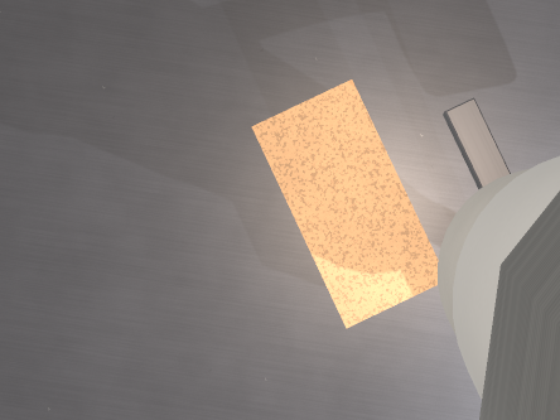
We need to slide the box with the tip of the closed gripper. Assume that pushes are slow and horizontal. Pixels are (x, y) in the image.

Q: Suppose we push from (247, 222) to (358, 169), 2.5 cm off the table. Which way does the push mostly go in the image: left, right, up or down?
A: right

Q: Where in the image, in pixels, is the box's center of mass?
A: (354, 203)

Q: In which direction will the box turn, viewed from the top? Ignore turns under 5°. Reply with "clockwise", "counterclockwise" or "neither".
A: clockwise
